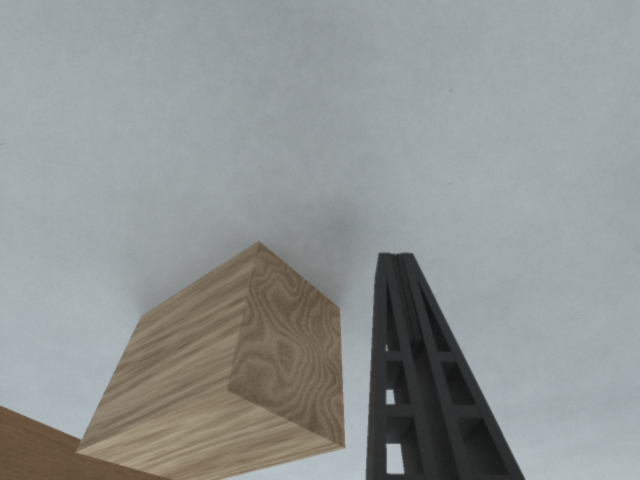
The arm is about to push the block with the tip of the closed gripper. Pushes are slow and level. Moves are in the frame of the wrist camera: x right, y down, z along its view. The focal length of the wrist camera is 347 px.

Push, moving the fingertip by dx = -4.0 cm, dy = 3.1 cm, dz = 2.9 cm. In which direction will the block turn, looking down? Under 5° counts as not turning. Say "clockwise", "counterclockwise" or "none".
none
